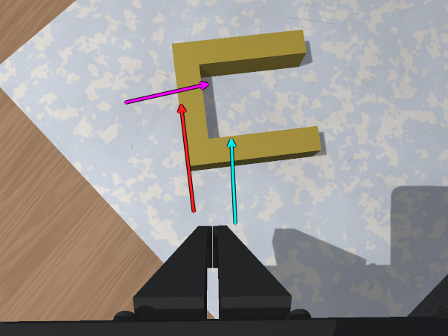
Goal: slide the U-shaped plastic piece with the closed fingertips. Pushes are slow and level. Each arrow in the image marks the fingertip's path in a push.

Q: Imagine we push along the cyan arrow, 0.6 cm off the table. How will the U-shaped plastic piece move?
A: It slides along with almost no turn.

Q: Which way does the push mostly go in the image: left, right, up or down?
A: up

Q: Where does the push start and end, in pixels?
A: From (235, 223) to (231, 140)
